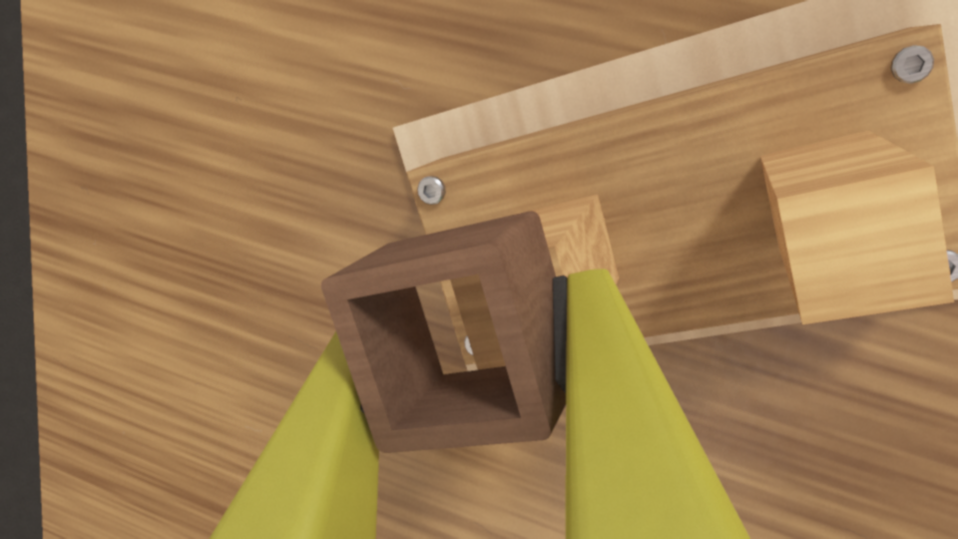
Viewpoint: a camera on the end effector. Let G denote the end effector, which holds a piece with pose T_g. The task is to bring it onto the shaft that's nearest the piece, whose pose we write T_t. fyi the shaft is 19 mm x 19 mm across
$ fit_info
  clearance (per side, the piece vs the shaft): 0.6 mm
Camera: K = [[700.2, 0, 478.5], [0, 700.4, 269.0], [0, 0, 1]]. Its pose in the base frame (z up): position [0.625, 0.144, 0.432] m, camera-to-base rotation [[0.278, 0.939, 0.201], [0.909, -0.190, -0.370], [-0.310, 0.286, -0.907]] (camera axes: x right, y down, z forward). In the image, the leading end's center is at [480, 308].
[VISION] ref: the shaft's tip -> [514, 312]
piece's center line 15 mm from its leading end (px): [443, 346]
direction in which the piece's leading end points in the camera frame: [0.35, -0.30, 0.89]
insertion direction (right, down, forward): [0.31, -0.29, 0.91]
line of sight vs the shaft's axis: 25.5°

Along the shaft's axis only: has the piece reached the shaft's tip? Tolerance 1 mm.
no
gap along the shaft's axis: 5.5 mm
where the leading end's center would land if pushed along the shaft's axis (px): [491, 297]

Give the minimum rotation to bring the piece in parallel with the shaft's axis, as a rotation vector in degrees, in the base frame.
[-3, 0, 0]

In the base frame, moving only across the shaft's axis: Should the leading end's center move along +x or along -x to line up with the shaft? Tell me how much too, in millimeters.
+x, 3.2 mm

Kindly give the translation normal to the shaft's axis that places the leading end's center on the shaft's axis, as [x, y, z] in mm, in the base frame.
[3.2, 3.3, 0.0]

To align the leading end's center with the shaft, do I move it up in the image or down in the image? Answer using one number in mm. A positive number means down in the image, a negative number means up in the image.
+2.1

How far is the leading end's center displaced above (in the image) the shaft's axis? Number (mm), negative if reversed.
+2.1

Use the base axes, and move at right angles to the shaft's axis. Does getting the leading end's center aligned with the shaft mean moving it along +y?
yes

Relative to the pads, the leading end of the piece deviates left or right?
right

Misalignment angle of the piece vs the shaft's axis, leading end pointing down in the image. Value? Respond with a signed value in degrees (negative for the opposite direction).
-0.9
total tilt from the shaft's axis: 2.6°
